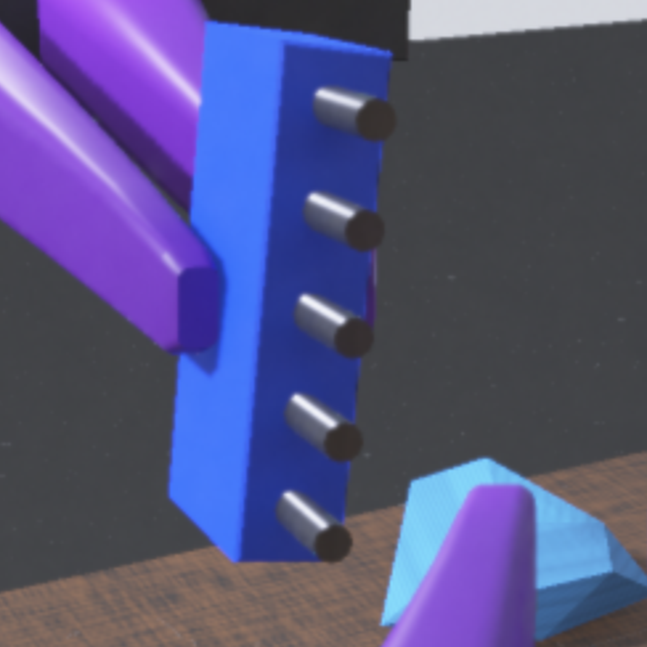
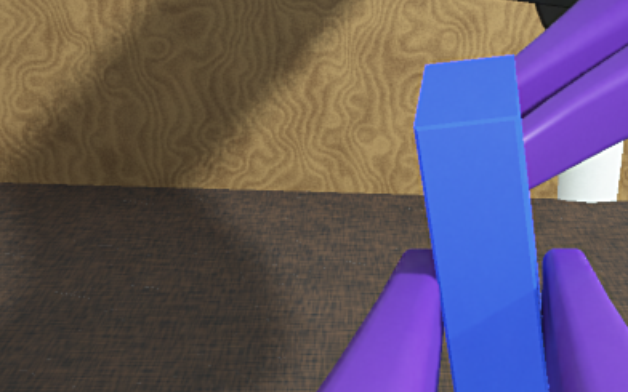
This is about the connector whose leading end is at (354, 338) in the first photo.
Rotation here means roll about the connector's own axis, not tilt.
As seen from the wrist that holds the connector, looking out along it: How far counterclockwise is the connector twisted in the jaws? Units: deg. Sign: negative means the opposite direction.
7
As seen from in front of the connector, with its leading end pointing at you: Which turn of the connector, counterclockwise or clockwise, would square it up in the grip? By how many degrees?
7 degrees counterclockwise
